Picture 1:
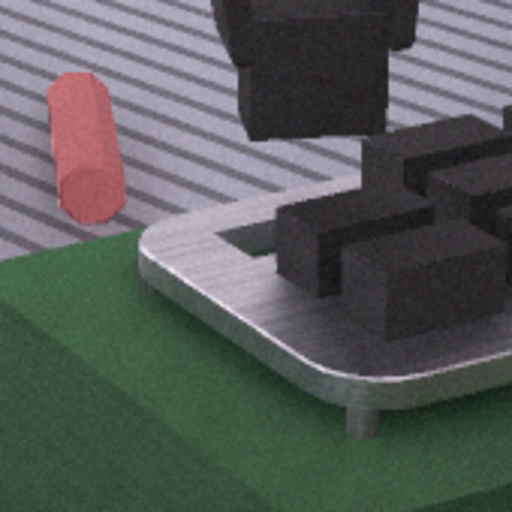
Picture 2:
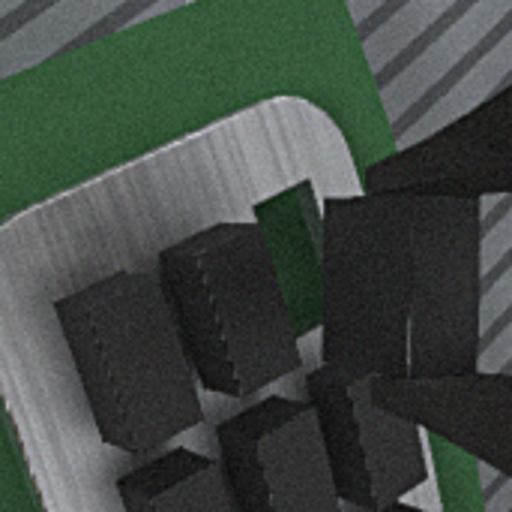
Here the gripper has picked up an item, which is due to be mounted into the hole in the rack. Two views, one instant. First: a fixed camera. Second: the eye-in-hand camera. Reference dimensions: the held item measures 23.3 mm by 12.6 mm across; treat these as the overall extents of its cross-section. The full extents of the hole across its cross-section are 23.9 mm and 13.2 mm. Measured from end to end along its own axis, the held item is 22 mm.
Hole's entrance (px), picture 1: [291, 231]
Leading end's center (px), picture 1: [311, 122]
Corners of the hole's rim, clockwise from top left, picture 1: [212, 232], [328, 206], [370, 230], [253, 258]
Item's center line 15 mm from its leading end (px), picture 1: [312, 41]
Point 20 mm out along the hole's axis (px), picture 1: [291, 124]
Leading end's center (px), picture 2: [356, 279]
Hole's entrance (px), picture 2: [302, 258]
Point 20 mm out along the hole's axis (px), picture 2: [375, 262]
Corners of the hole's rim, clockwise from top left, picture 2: [251, 206], [309, 176], [349, 309], [294, 340]
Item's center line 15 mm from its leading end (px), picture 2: [414, 283]
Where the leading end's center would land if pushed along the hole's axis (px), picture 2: [276, 273]
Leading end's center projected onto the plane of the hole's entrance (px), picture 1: [311, 243]
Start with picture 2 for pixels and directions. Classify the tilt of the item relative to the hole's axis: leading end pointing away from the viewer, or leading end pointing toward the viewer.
Away
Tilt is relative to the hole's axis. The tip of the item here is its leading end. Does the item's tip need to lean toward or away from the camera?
It needs to lean toward the camera.
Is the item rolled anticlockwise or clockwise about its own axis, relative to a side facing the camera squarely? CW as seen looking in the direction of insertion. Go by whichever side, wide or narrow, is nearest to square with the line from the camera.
Anticlockwise
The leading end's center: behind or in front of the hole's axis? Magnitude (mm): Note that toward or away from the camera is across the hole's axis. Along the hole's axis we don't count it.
5.5 mm in front
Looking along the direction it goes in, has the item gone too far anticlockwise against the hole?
No
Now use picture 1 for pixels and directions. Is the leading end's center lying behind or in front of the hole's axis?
In front
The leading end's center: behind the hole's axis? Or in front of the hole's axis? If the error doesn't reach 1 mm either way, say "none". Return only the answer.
In front
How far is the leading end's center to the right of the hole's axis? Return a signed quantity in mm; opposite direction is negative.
3.4
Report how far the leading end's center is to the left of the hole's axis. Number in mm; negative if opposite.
-3.4
